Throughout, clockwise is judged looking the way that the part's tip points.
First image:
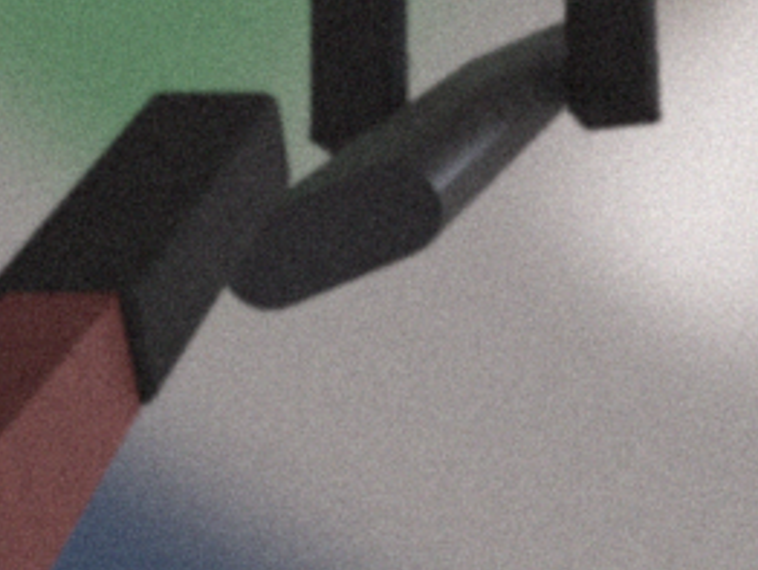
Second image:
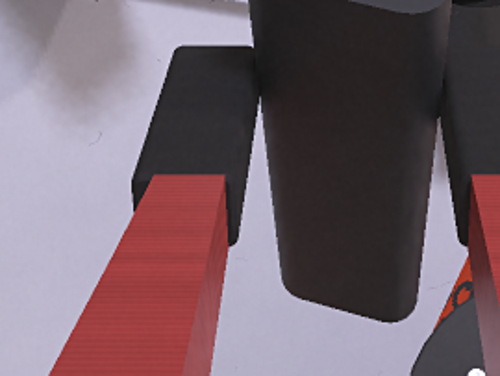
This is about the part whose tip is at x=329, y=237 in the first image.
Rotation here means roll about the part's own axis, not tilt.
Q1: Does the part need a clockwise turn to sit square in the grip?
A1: No
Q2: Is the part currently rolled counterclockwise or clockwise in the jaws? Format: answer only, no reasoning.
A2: Clockwise
